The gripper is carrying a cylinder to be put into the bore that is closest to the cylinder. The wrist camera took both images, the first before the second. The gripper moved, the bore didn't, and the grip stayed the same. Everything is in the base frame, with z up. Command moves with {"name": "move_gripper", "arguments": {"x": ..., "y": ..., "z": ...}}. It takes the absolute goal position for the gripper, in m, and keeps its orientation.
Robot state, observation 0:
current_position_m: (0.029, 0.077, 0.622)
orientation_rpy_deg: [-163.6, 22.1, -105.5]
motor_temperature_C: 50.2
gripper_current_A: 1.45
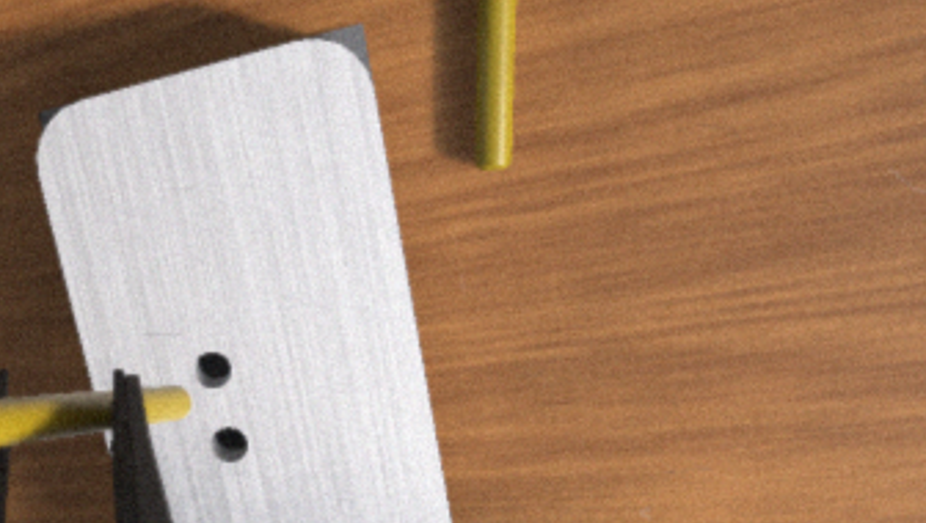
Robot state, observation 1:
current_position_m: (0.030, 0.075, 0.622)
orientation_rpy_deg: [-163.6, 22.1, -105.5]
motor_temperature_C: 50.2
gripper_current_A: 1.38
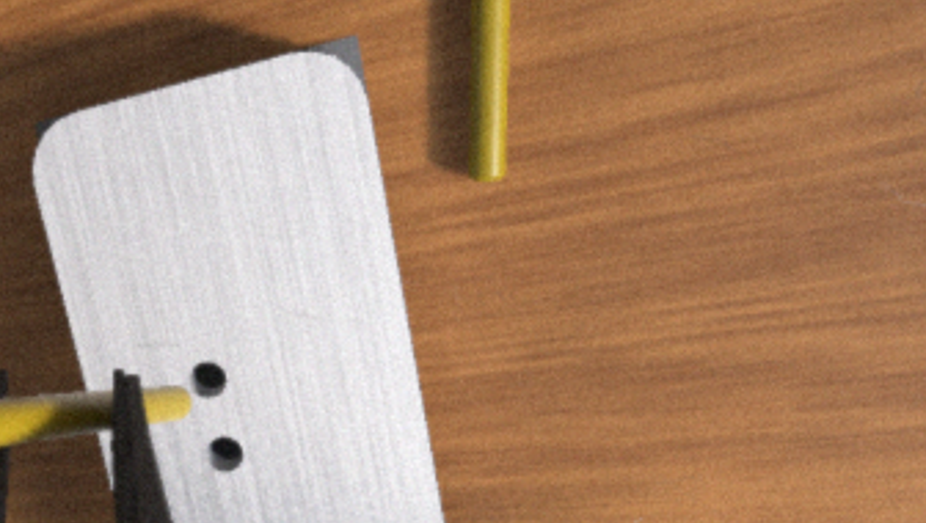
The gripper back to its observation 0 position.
{"name": "move_gripper", "arguments": {"x": 0.029, "y": 0.077, "z": 0.622}}
